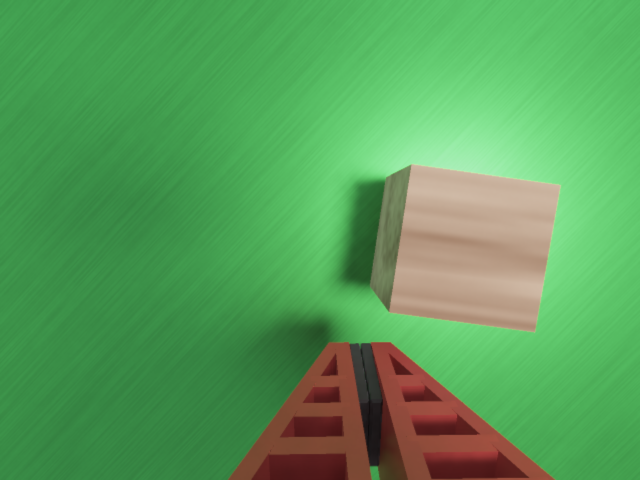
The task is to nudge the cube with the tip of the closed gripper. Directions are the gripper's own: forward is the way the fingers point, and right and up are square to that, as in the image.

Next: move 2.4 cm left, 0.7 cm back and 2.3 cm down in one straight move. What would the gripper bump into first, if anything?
Nothing

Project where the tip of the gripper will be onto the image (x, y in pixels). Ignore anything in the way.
(260, 468)
